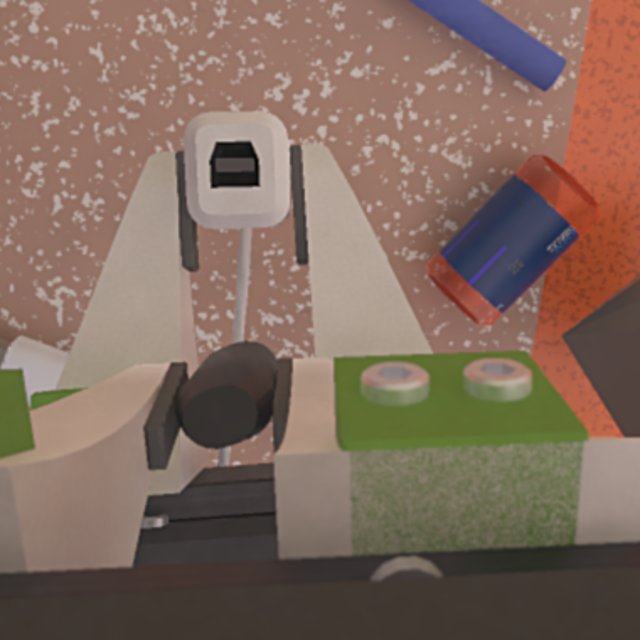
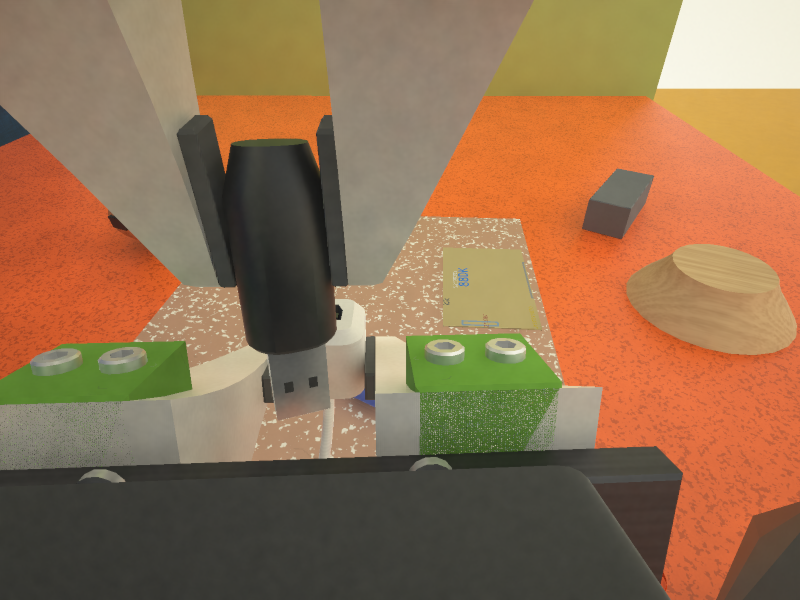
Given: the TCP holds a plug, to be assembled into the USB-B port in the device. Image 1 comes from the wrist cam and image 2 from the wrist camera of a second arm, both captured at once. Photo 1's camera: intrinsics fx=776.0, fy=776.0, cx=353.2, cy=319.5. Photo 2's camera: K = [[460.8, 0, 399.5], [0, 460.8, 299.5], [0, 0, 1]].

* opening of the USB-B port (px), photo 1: (234, 164)
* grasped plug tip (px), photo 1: (246, 363)
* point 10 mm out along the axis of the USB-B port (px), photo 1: (228, 158)
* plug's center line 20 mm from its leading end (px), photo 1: (234, 386)
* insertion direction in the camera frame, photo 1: [-0.06, -0.11, 0.99]
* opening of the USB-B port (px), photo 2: (323, 312)
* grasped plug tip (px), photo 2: (300, 401)
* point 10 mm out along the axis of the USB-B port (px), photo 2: (320, 270)
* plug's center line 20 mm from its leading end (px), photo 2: (286, 285)
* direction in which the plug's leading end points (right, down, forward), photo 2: [0.00, 0.90, 0.44]
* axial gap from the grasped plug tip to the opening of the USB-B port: 1.5 mm
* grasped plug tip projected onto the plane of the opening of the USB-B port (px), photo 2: (301, 408)
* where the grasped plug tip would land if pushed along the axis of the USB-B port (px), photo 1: (246, 361)
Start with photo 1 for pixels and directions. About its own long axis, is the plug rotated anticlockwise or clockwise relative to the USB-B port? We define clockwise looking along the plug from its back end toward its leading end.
anticlockwise
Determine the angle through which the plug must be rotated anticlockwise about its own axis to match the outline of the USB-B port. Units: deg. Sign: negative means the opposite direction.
-20
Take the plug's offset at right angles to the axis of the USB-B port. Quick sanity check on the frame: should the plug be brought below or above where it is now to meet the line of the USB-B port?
Above
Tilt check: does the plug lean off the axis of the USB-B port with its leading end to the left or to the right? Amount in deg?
0°
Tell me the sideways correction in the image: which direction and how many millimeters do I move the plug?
Left, 1.5 mm
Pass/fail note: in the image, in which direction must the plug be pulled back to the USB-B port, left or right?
Left
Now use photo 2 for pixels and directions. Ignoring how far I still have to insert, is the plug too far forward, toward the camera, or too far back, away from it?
It's too far forward.
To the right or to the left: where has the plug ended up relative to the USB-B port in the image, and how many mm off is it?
To the left, 5.7 mm
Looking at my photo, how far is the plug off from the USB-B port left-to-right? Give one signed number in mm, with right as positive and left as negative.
-5.7 mm
